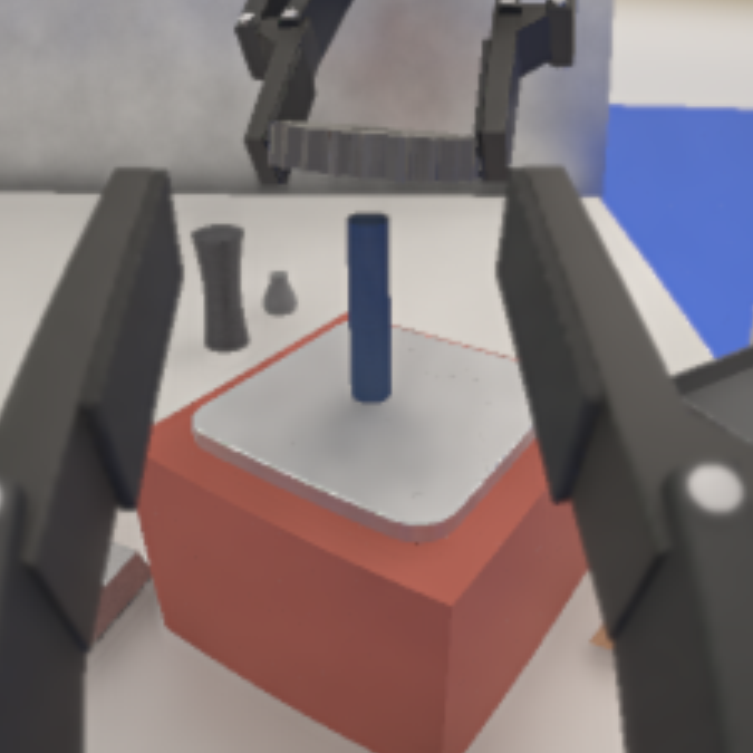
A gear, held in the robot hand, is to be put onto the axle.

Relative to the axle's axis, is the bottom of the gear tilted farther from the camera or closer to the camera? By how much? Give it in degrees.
10° closer

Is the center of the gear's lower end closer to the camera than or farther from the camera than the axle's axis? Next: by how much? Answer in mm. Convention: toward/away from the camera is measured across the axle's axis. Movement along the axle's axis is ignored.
Unclear from this view: probably between 3.0 mm closer and 9.0 mm farther. I'd look again from closer, or from another side.

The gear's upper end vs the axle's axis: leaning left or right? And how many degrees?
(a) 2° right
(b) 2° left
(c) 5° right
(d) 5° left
c

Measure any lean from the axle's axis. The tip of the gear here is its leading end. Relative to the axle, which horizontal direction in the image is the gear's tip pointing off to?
Left

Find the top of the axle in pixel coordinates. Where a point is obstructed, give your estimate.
(368, 218)

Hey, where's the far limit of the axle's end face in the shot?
(368, 211)

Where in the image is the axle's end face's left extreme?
(346, 218)

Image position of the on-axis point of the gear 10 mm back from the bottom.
(376, 131)

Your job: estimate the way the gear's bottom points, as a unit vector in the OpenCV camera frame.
[-0.08, 0.99, 0.10]

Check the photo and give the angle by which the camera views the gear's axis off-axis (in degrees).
85

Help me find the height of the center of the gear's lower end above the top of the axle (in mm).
14.1

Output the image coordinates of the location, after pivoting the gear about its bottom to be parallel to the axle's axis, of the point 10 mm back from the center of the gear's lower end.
(372, 131)

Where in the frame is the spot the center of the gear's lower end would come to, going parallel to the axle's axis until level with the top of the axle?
(373, 220)
